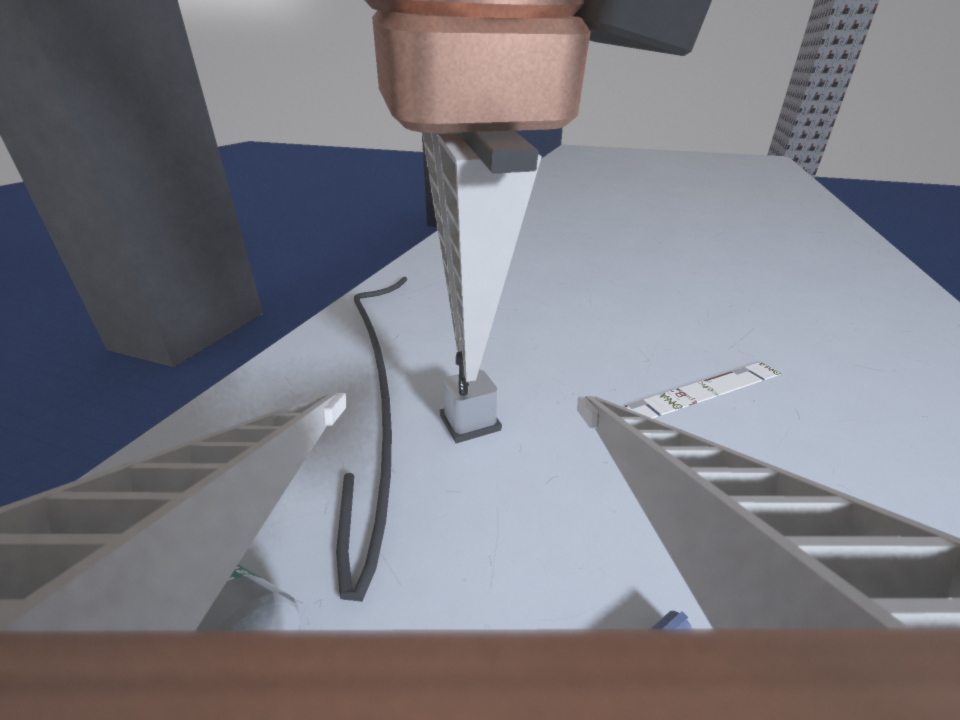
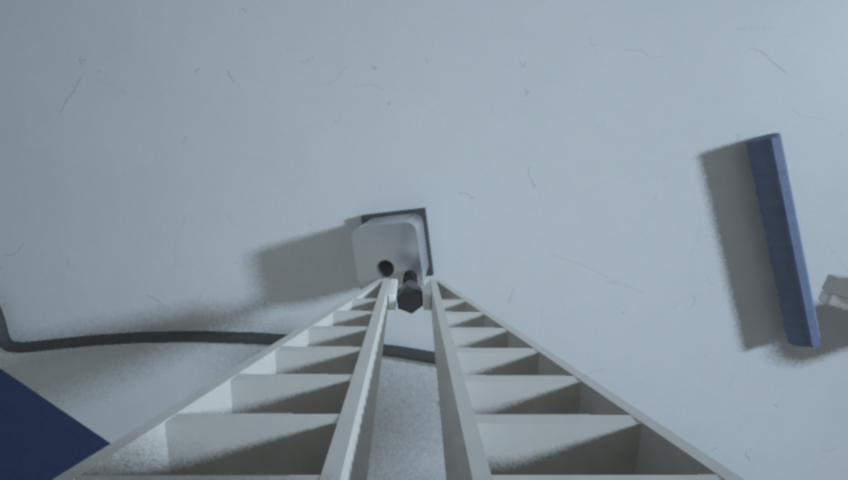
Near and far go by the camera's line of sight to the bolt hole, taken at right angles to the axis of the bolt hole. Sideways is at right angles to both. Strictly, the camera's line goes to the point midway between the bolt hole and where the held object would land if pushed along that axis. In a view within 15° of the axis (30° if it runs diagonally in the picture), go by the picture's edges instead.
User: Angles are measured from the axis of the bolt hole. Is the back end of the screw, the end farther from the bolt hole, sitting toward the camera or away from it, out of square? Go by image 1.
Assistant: Toward the camera
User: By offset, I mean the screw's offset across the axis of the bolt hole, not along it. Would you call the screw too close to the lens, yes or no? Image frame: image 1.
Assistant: Yes
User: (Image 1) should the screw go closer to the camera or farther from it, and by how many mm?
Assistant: farther from the camera, 9 mm
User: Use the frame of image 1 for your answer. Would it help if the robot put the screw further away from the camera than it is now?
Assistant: Yes
